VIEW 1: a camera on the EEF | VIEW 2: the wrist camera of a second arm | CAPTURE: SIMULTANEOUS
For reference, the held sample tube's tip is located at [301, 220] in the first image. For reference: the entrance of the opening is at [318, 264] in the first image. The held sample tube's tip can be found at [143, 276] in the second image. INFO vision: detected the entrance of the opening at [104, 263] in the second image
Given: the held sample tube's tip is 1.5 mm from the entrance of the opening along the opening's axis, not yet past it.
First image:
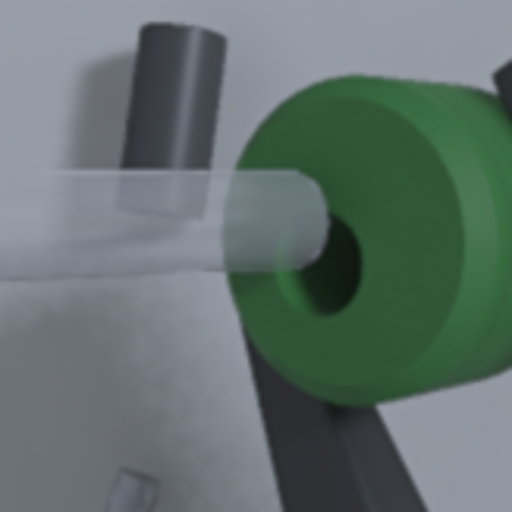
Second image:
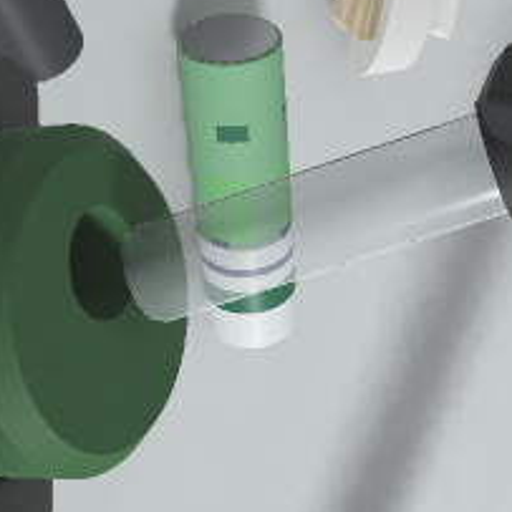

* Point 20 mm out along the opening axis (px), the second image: [298, 256]
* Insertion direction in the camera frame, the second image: [-0.94, 0.03, 0.34]
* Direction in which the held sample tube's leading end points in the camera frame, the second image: [-0.94, 0.30, 0.16]
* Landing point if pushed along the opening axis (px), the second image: [130, 277]
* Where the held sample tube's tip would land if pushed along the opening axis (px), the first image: [310, 220]
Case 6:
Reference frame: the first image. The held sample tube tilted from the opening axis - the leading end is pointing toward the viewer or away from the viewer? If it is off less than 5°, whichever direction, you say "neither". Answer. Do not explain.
Toward
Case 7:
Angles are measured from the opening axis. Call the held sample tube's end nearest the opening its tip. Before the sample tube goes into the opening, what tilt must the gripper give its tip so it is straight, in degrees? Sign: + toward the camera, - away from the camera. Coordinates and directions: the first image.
-18.3°
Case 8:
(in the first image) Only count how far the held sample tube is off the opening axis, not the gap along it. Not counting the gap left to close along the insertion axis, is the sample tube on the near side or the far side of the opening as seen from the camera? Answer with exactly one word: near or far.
far
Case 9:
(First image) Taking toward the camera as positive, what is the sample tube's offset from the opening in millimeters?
-1 mm
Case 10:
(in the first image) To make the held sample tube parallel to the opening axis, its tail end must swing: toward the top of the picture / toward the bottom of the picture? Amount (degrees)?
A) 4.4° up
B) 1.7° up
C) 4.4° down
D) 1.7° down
D
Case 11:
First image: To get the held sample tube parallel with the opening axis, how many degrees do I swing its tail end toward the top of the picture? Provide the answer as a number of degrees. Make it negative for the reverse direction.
-1.7
